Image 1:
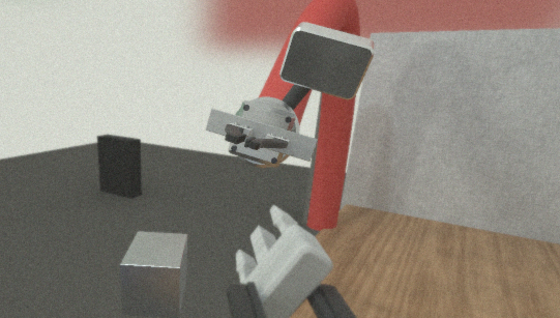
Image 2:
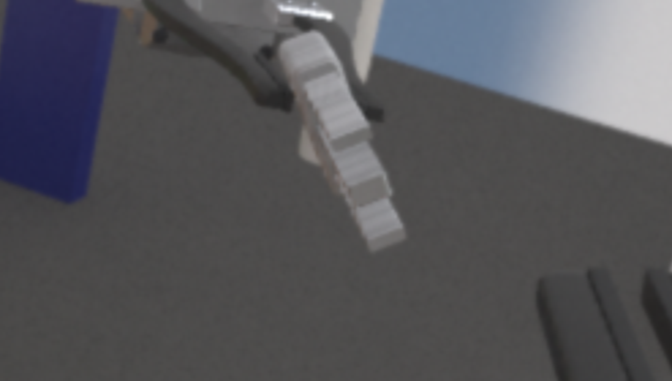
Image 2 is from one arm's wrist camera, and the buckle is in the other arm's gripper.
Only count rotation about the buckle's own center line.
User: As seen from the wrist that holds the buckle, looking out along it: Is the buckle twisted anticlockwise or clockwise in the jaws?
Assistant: Clockwise
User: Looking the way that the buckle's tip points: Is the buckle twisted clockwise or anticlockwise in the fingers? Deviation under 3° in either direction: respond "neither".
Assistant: Clockwise
